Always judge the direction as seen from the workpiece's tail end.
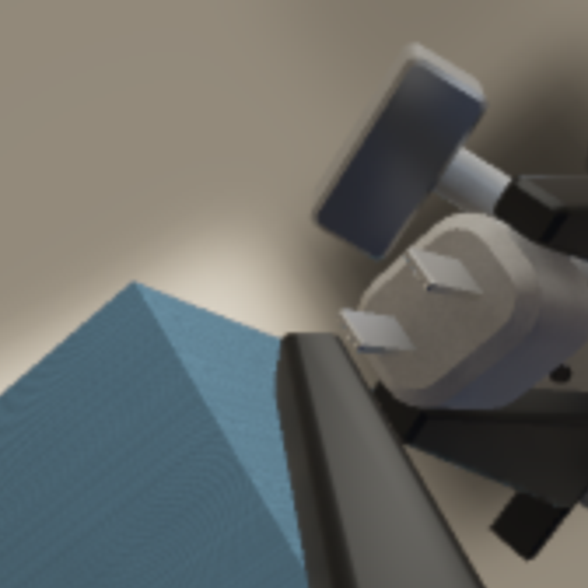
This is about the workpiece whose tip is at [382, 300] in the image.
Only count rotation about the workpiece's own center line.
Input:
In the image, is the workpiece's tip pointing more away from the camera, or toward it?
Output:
Toward
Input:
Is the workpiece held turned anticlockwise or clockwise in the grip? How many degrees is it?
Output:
17° anticlockwise
